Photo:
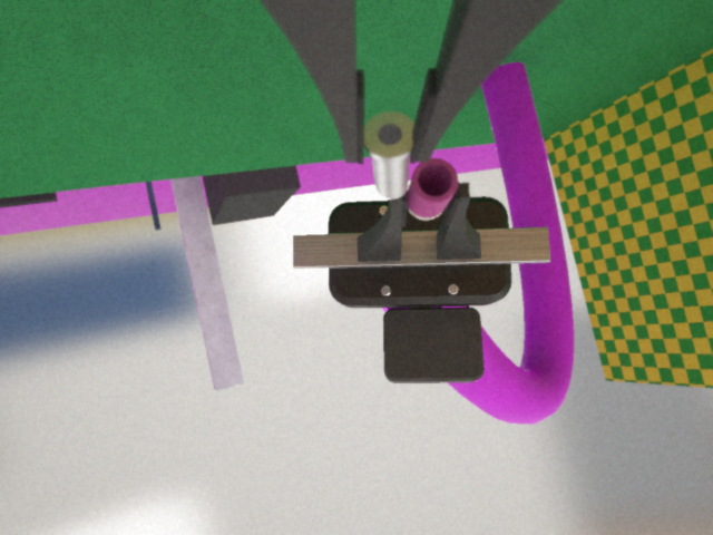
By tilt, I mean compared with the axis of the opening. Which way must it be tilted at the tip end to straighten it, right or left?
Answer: left

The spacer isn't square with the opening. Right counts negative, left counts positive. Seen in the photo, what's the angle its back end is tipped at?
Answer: 7°

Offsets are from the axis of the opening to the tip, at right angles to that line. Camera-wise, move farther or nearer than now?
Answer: Farther

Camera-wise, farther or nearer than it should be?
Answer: Nearer

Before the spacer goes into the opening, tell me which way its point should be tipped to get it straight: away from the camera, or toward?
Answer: Away

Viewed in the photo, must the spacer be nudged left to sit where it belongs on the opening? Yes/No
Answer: No
